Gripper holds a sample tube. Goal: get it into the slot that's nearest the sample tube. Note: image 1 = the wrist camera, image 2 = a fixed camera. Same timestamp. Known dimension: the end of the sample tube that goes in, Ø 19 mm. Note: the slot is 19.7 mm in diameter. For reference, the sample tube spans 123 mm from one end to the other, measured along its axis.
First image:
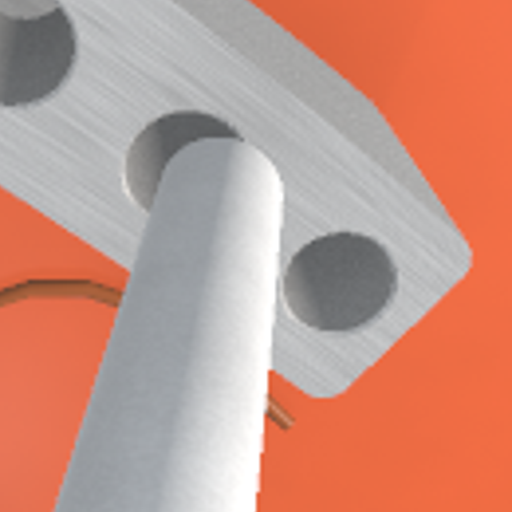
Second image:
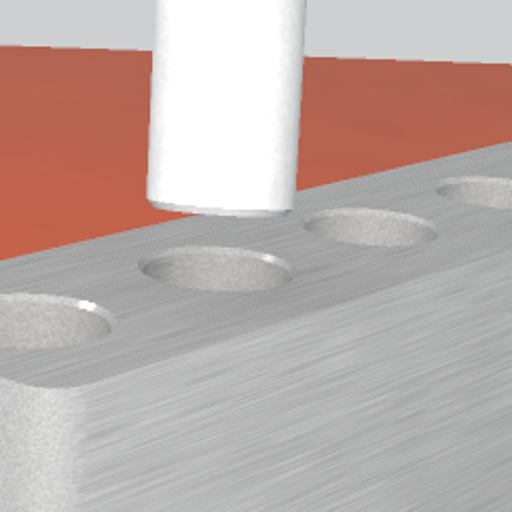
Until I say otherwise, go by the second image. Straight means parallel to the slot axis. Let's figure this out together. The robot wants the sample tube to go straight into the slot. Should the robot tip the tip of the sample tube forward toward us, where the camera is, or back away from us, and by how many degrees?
Back away from us, 11 degrees.
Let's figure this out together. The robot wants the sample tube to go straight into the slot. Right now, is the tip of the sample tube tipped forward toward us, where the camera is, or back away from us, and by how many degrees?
Forward toward us, 11 degrees.
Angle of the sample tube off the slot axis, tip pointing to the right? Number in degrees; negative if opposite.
0
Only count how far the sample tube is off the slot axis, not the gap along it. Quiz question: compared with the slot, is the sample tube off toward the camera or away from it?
Toward it
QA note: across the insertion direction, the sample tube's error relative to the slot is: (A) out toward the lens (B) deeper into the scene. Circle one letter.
A
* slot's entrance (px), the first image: (186, 170)
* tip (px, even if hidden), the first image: (221, 191)
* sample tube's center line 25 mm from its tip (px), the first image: (207, 264)
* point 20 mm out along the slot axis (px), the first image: (197, 223)
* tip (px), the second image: (220, 211)
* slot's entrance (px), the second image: (217, 268)
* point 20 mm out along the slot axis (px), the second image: (224, 117)
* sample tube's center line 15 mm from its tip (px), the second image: (226, 92)
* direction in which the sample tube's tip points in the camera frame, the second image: [-0.07, 0.98, 0.21]
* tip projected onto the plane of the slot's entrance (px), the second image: (217, 277)
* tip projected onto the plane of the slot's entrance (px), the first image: (215, 169)
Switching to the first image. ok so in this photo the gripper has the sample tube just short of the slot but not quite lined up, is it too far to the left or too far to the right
too far to the right
